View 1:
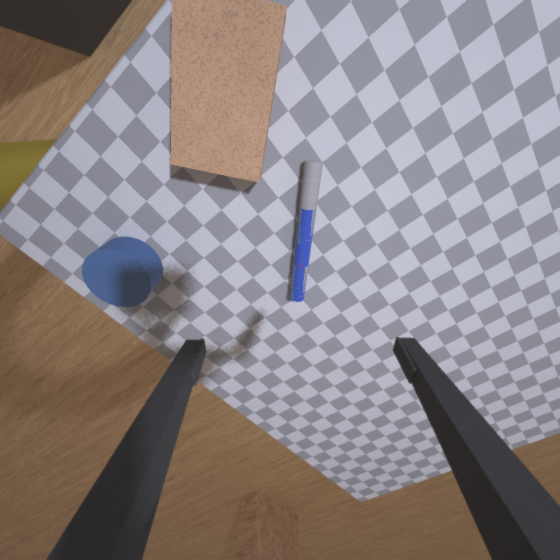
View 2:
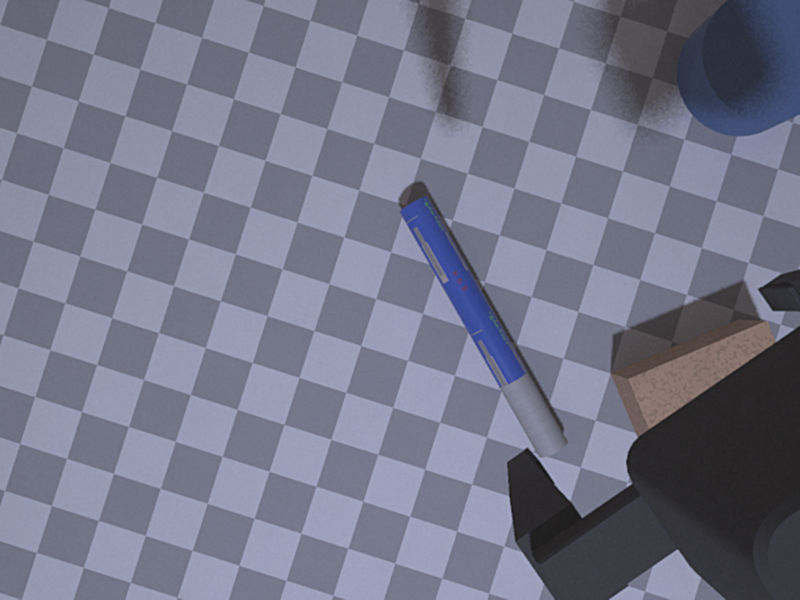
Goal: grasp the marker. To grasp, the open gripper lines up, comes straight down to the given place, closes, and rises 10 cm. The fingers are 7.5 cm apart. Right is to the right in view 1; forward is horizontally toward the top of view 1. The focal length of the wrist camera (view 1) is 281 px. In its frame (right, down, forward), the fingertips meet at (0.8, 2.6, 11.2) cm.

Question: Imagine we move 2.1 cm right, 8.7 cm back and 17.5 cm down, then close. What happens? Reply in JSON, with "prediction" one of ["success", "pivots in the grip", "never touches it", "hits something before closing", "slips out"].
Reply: {"prediction": "success"}

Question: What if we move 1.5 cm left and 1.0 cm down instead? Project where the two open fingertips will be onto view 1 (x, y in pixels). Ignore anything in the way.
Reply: (175, 328) and (350, 327)

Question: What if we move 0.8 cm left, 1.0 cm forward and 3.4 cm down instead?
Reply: (202, 281) and (356, 280)
